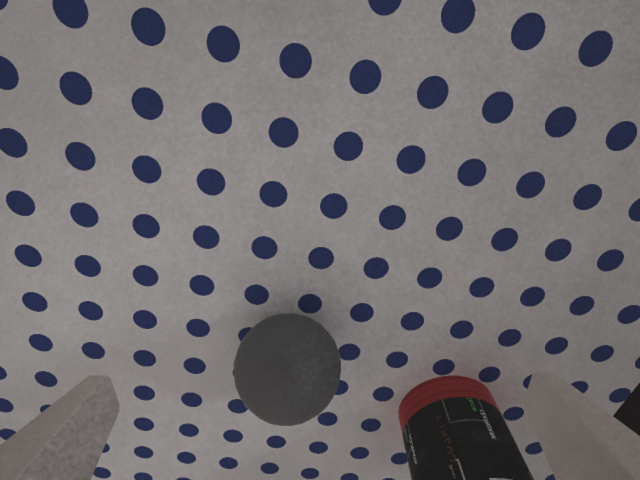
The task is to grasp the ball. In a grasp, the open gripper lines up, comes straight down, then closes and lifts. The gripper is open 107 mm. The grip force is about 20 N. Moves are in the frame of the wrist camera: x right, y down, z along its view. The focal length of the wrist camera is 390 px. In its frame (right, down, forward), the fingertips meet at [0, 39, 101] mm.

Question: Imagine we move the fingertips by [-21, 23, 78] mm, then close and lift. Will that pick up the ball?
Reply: Yes.

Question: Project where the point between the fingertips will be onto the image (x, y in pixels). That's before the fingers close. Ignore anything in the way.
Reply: [274, 375]

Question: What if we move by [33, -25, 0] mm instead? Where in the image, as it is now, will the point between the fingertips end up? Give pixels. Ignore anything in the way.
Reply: [448, 295]

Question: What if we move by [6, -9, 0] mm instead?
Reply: [343, 356]

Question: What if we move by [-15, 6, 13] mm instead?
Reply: [271, 391]
